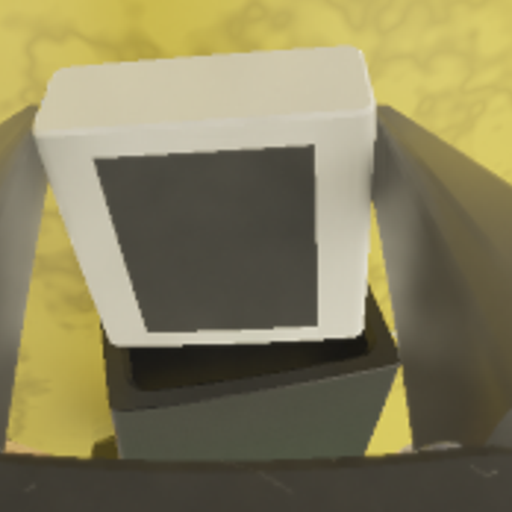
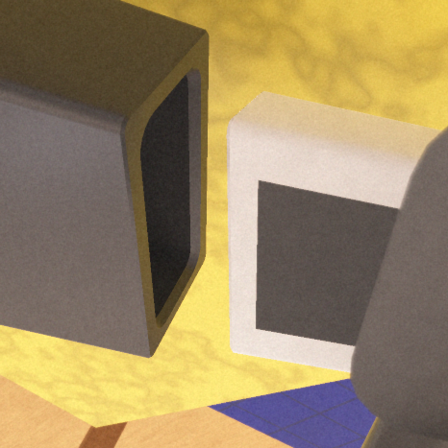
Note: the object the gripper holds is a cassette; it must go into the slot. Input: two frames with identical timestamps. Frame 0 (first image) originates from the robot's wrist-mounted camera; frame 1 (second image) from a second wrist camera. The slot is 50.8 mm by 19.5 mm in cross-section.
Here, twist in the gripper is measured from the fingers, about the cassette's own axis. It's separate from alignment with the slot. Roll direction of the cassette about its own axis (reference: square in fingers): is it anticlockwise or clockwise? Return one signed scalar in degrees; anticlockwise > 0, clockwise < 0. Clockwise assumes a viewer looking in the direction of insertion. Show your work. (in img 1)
Across its leading end, its midline runs from [116, 311] to [356, 301]
Square in the fingers, that would run from [116, 316] to [355, 297]
So it's rolled about 3° clockwise
Answer: -3
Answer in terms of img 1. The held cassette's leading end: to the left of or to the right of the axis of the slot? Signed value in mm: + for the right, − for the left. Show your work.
Leading end at [235, 308], slot at [247, 333]
Gap along the axis ≈ 13.4 mm
Pushed straight in, it lands at [232, 348]
Its miss has a component of 13.6 px to the left
Scale that way ≈ 4.74 px/mm
Offset = 13.6 / 4.74 = 2.9 mm
Answer: -2.9
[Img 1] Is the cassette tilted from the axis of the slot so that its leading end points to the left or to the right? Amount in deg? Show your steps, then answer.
Leading end at [235, 308]
50 mm back along its center line: [202, 102]
If it were straight, that would be at [246, 94]
The difference has a component of 42.4 px to the left
At about 6.78 px/mm, that's 42.4 / 6.78 = 6.3 mm
Its tail end leans asin(6.3 / 50) = 7° that way, so its leading end points to the right
Answer: Right, 7°
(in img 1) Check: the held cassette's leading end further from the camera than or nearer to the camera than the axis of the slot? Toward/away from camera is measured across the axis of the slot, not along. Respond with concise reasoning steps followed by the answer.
Img 1: leading end at [235, 308], slot at [247, 333]
Img 2: leading end at [245, 229], slot at [177, 211]
Let g be the gap along the axis, d the offset away from img 1's camera, and s the offset to the right in img 1
s ≈ -2.9 mm
In img 1 it looks 4.6 mm out along the axis: 0.6 g + 0.8 d + 0.01 s = 4.6
In img 2 it looks 11.5 mm out along the axis: 0.96 g + 0.23 d + 0.15 s = 11.5
Solving: g = 13.5 mm, d = -4.3 mm
Answer: Nearer
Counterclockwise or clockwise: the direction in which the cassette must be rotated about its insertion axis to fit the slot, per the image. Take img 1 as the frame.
counterclockwise
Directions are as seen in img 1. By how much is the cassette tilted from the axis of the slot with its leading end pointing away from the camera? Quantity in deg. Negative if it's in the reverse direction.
+2
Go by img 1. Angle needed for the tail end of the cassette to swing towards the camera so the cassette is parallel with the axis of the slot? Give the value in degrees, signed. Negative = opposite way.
-2
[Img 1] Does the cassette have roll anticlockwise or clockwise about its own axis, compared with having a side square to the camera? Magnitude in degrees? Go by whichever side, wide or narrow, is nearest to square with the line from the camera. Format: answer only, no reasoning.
Clockwise, 8°
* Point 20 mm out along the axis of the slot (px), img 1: [252, 271]
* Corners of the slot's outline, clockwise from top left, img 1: [123, 313], [345, 282], [373, 348], [133, 387]
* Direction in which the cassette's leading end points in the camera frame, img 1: [0.12, 0.78, 0.61]
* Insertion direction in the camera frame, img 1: [-0.01, 0.81, 0.59]
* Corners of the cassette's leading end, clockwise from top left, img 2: [226, 123], [262, 91], [257, 302], [230, 352]
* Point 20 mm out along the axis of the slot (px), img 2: [284, 241]
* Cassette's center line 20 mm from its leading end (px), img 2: [353, 250]
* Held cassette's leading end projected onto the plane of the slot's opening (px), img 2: [168, 208]
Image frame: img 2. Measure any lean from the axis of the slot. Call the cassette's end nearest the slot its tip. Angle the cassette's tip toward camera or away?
toward
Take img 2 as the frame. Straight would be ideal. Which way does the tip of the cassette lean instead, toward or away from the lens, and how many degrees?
Away from the lens, 6°
